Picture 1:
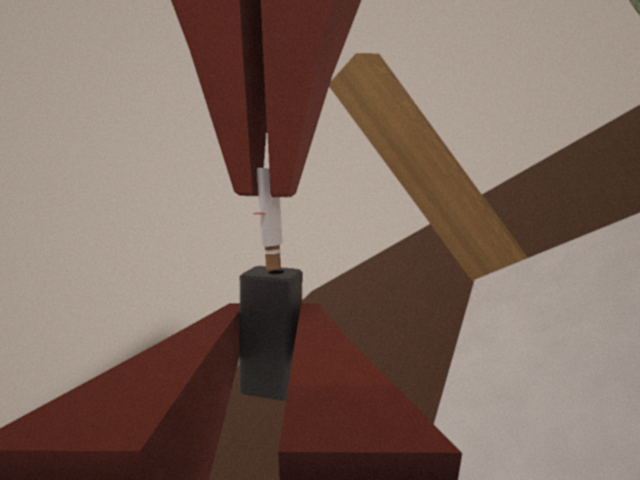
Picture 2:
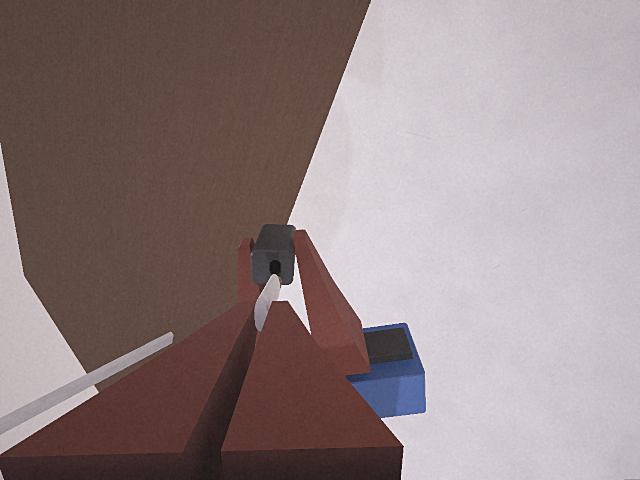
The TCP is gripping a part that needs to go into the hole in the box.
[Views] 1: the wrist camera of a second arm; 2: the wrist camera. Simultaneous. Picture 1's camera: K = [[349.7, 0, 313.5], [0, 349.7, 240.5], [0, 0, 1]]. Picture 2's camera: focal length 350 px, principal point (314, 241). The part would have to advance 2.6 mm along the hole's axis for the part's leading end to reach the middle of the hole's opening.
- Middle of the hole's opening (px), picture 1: (276, 271)
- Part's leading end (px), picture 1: (273, 268)
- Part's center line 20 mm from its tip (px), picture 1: (270, 206)
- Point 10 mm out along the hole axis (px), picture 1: (276, 242)
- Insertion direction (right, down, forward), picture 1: [-0.03, 0.99, 0.15]
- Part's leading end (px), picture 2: (277, 282)
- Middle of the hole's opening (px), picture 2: (275, 267)
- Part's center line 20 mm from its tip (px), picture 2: (267, 301)
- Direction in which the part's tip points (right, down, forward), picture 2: [0.07, -0.23, 0.97]
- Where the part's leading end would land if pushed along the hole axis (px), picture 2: (277, 280)
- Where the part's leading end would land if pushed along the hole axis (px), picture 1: (273, 276)
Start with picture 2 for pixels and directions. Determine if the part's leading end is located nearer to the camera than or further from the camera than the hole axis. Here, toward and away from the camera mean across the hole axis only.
Further
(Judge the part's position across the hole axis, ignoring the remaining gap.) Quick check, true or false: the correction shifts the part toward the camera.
True
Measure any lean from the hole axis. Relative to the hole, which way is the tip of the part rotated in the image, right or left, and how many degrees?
Right, 6 degrees
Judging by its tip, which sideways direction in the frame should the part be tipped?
Left
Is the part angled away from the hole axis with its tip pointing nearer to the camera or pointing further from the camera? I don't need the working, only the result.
Further
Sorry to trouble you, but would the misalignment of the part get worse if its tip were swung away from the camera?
Yes
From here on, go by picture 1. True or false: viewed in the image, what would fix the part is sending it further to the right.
True
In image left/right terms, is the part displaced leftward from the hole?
Yes
